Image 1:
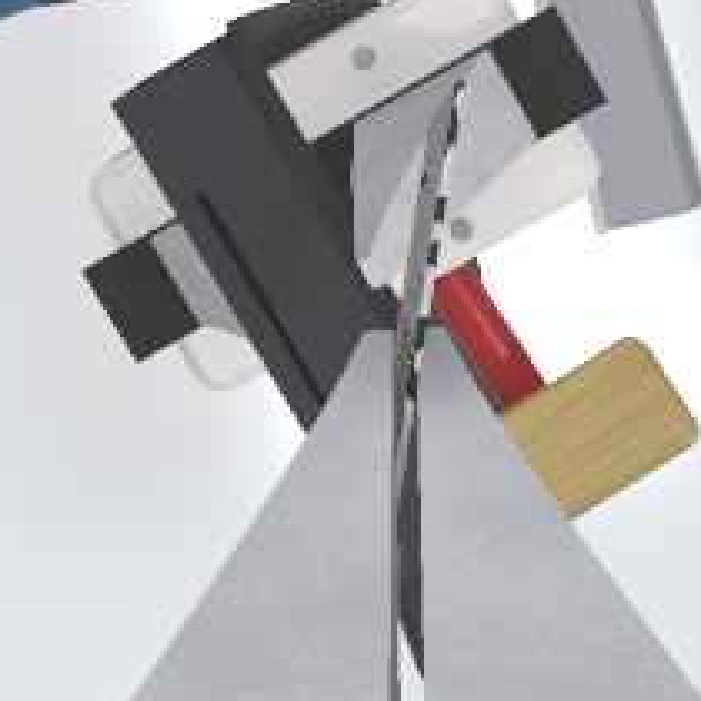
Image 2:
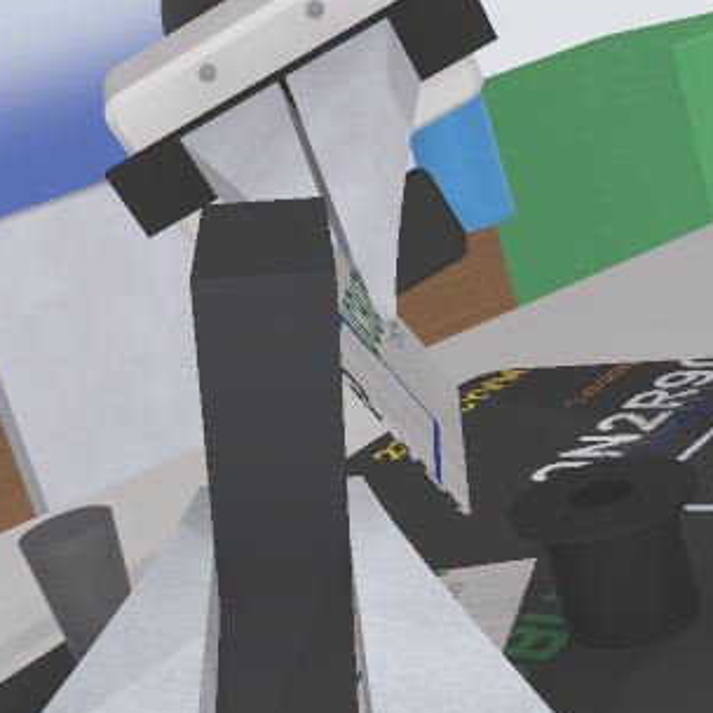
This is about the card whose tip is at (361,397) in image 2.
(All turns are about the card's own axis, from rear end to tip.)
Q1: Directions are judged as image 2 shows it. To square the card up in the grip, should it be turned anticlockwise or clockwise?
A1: Clockwise
